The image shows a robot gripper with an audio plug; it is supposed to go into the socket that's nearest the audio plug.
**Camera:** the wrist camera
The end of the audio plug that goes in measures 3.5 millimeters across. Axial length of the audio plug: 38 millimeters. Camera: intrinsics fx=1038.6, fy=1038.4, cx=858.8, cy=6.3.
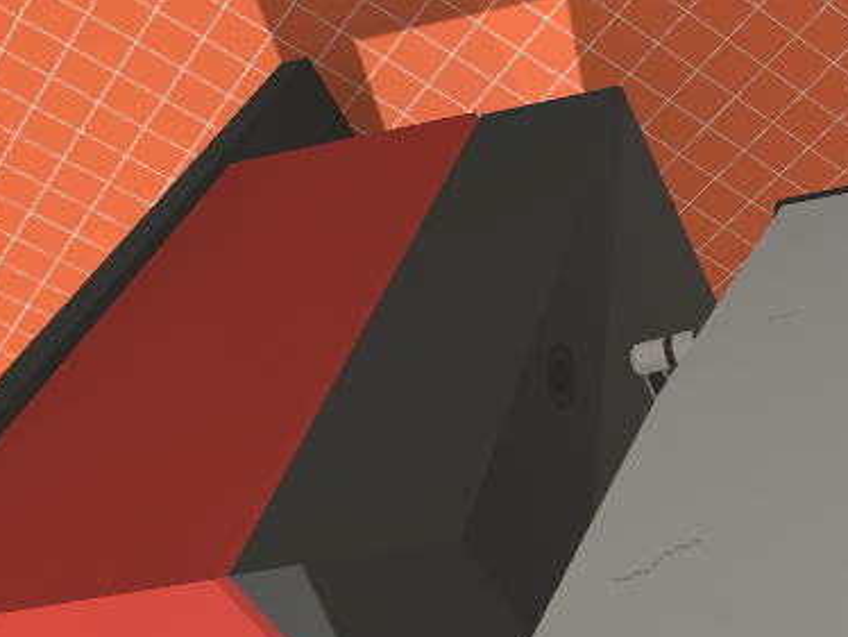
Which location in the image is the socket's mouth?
[561, 375]

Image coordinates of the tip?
[633, 361]

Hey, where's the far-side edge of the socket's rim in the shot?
[568, 374]

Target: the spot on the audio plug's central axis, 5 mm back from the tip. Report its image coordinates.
[675, 350]

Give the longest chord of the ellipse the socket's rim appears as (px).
36

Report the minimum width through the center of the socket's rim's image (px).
16

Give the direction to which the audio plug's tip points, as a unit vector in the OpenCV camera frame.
[-0.97, 0.26, 0.01]

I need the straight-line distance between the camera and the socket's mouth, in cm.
13.5 cm

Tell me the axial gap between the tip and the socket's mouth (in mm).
9.2

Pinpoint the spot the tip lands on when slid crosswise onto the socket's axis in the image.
[634, 362]

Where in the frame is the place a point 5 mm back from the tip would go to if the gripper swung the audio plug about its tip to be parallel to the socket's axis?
[674, 354]

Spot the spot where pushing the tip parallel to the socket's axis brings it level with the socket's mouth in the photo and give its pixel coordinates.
[560, 374]

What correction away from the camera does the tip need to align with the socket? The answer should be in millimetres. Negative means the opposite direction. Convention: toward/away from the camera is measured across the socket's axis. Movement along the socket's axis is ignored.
0.1

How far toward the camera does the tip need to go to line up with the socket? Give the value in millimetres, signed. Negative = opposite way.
-0.1

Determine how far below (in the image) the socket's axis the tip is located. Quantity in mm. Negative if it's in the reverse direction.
-0.1
